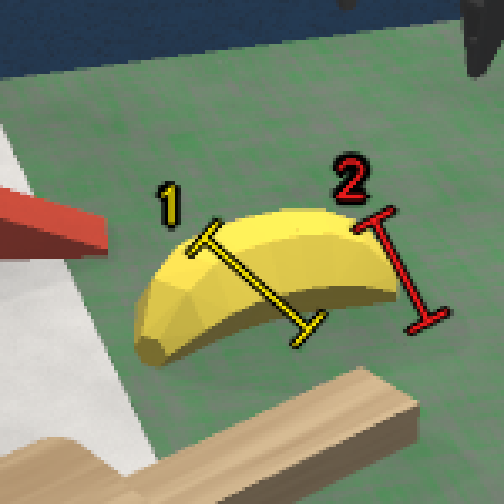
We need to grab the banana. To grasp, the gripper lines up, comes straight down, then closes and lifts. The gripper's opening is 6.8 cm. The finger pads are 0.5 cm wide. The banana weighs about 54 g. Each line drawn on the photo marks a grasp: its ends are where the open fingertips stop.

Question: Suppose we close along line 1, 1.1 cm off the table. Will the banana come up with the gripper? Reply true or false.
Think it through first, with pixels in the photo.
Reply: Open fingertips: [204, 237] and [308, 329]
Way in: clear.
The fingers overlap it by 2.0 cm from their tips.
Width at the pads: 3.4 cm
Once gripped, the pads press on it head-on.
Weight: about 54 g
Center of mass: [259, 277], 0.3 cm horizontally from the middle of where it's gripped
The pads can hold that.
Answer: true
